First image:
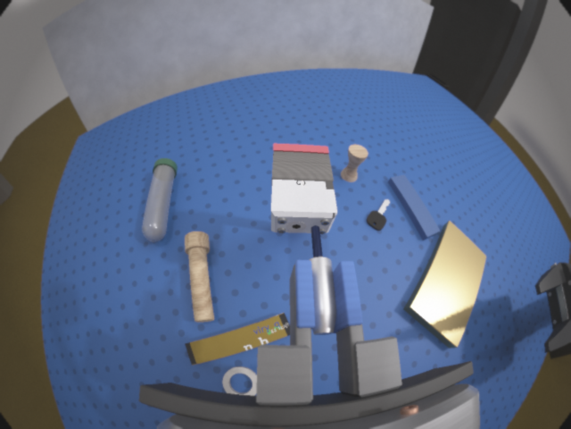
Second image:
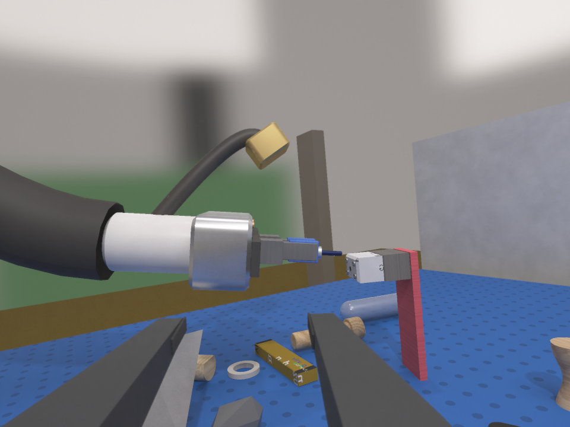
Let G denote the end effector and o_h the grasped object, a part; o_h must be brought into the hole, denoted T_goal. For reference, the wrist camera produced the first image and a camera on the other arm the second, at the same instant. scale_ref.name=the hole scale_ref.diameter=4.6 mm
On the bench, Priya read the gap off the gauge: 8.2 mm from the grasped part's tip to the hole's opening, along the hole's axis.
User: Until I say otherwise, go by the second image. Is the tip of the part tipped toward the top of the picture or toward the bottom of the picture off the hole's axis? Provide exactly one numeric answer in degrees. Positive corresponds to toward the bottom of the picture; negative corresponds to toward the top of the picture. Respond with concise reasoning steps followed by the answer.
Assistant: Tip at (341, 253)
10 mm back along its center line: (330, 253)
If it were straight, that would be at (330, 254)
The difference has a component of 1.6 px toward the top of the picture
At about 1.21 px/mm, that's 1.6 / 1.21 = 1.3 mm
Its back end leans asin(1.3 / 10) = 7° that way, so its tip points toward the bottom of the picture
Answer: 7

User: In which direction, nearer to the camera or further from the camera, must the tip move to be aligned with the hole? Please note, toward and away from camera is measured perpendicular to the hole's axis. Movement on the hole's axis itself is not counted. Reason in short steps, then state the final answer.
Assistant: The second image: tip at (341, 253), hole at (350, 268)
The first image: tip at (315, 227), hole at (296, 226)
Let g be the gap along the axis, d the offset away from the second image's camera, and s the offset downward in the second image
s ≈ -13.3 mm
In the second image it looks 5.4 mm out along the axis: 0.96 g + 0.27 d + 0.01 s = 5.4
In the first image it looks 8.4 mm across the axis (right is positive): -1.0 d + 0.05 s = 8.4
Solving: g = 8.3 mm, d = -9.1 mm
Answer: further

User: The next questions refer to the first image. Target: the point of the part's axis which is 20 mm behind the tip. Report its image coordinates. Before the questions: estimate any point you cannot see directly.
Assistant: (318, 267)

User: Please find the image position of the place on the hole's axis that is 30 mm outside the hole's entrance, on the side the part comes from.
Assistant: (297, 283)

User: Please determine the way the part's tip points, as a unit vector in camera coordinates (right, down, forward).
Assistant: [0.00, -0.77, 0.64]

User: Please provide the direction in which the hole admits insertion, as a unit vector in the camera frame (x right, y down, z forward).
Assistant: [0.01, -0.85, 0.53]

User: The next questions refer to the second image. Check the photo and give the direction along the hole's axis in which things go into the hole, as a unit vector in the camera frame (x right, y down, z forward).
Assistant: [0.99, -0.08, 0.10]

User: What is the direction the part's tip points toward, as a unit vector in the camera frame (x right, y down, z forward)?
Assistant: [0.99, 0.05, 0.10]

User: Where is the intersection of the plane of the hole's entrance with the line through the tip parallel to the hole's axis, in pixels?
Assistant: (351, 252)

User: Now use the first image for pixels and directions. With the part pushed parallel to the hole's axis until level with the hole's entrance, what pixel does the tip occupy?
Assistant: (314, 211)

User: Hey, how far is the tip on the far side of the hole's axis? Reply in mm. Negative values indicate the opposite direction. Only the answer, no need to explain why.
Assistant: -13.4

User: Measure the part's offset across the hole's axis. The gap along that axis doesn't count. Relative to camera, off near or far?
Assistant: Near
